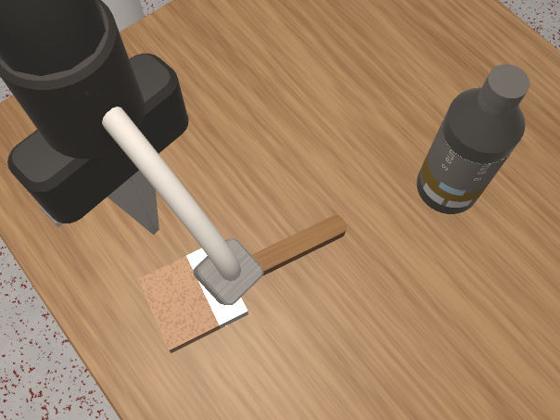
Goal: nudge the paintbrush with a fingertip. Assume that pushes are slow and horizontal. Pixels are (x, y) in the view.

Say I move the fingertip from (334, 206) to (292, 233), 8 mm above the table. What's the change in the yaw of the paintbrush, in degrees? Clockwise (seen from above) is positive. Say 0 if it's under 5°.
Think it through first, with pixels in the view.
In the view, it goes mostly left.
The center of mass is at (225, 280).
The push's line passes through the center of mass.
Pushing left, through the center of mass, slides it with almost no turn.
Answer: 0
